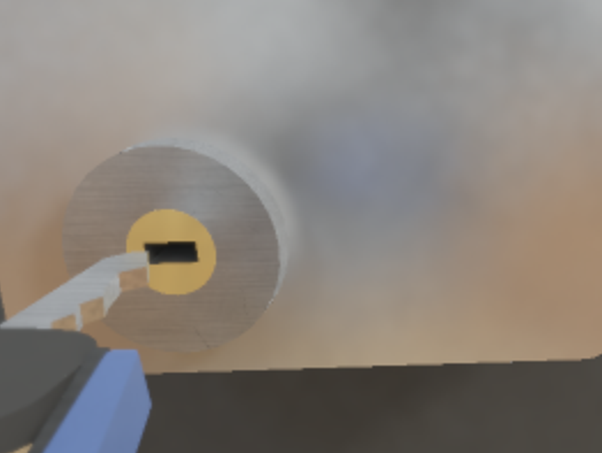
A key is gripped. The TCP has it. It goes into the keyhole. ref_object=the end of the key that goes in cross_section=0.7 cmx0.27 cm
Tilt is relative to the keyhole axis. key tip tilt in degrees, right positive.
3.7

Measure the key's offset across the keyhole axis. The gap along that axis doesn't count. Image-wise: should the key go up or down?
Down

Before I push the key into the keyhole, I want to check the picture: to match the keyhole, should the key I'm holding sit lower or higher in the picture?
lower

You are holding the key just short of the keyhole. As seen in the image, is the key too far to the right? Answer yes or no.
No

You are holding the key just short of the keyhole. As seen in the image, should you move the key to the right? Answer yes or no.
Yes

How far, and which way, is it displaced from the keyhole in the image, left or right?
1 mm left
